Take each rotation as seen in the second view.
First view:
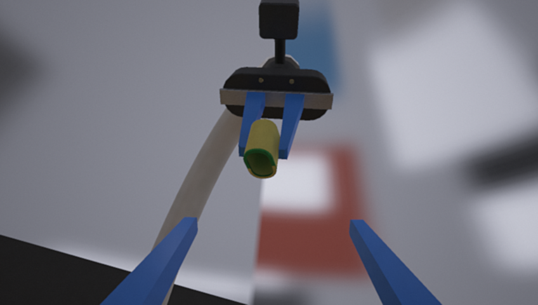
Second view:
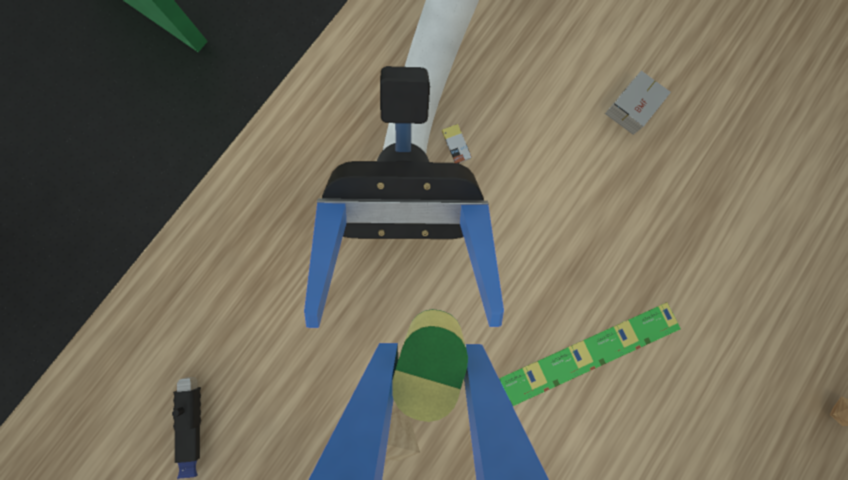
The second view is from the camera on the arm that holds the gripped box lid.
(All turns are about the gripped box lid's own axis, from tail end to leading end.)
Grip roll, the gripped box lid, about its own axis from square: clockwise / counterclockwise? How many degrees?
Clockwise, 15 degrees
